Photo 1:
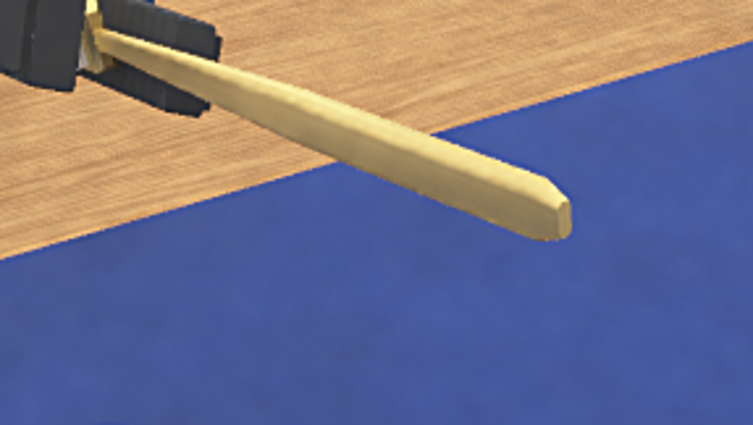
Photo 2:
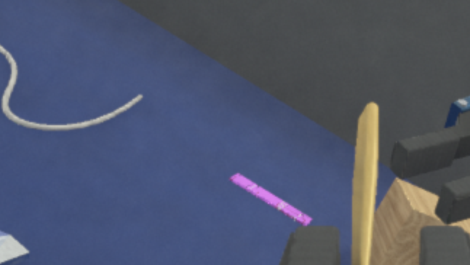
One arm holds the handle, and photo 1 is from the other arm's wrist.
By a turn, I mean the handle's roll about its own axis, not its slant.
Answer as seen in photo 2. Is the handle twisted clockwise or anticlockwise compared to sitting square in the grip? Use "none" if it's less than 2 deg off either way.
clockwise
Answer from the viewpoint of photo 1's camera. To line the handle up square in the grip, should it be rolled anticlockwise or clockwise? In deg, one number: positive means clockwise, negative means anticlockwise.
29.5
